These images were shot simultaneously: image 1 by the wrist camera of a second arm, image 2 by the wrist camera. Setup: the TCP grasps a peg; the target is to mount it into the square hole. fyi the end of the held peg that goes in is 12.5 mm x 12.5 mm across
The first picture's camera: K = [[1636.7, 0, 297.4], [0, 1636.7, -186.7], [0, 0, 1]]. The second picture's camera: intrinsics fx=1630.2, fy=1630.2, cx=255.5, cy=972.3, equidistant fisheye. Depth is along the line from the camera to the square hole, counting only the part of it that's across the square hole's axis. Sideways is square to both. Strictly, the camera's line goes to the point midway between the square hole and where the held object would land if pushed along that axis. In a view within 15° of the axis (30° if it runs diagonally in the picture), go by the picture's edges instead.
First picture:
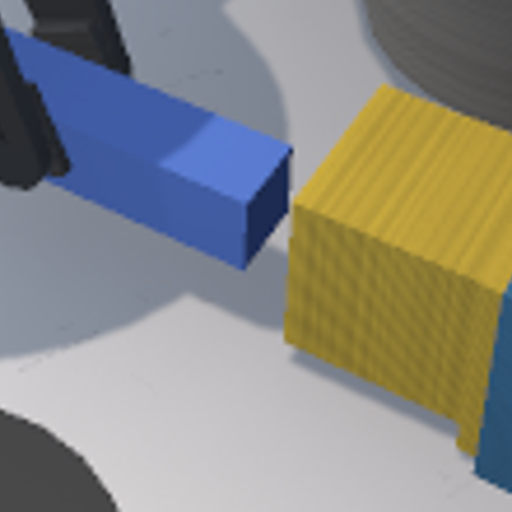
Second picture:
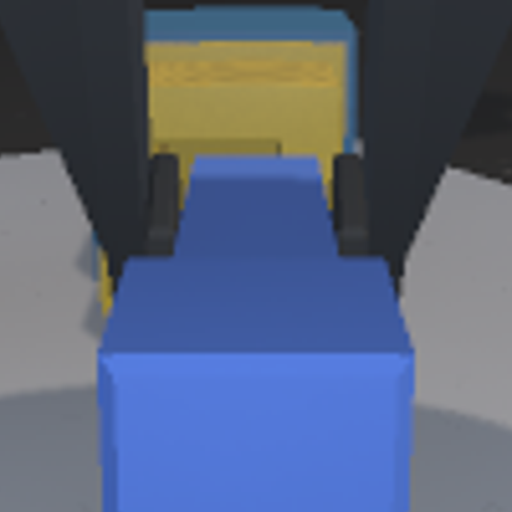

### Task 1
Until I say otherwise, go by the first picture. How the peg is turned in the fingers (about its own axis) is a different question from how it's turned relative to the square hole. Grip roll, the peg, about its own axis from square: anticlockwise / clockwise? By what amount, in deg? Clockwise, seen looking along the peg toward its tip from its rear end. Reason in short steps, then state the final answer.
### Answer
Across its tip, its midline runs from x=245, y=238 to x=290, y=179
Square in the fingers, that would run from x=245, y=238 to x=290, y=179
So it's rolled about 0°
Final answer: 0 degrees

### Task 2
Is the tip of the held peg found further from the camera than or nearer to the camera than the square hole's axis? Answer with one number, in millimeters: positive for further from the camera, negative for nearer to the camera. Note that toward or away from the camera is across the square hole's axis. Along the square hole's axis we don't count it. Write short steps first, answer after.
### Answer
Tip at x=268, y=208, square hole at x=333, y=210
Gap along the axis ≈ 7.7 mm
Pushed straight in, it lands at x=318, y=230
Its miss has a component of 6.0 px nearer to the camera
Scale that way ≈ 2.14 px/mm
Offset = 6.0 / 2.14 = 2.8 mm
Final answer: -2.8

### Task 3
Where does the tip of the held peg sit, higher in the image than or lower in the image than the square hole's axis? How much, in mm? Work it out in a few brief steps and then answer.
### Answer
Tip at x=268, y=208, square hole at x=333, y=210
Gap along the axis ≈ 7.7 mm
Pushed straight in, it lands at x=318, y=230
Its miss has a component of 23.4 px toward the bottom of the picture
Scale that way ≈ 7.66 px/mm
Offset = 23.4 / 7.66 = 3.1 mm
Final answer: 3.1 mm lower

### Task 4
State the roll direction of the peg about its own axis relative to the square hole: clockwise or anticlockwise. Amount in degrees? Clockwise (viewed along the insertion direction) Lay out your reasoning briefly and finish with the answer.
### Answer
Across its tip, its midline runs from x=245, y=238 to x=290, y=179
Matched to the square hole, that would run from x=245, y=238 to x=290, y=179
So it's rolled about 0°
Final answer: 0 degrees
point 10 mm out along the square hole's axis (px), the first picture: x=268, y=183
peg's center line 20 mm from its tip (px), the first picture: x=143, y=153
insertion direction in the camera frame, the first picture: [0.88, 0.29, -0.38]
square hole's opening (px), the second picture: x=217, y=200
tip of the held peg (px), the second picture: x=256, y=213
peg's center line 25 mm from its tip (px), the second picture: x=256, y=267
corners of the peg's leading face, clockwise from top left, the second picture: x=194, y=156, x=317, y=156, x=315, y=271, x=196, y=271
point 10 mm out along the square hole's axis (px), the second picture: x=215, y=218
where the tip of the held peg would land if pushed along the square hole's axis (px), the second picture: x=256, y=199
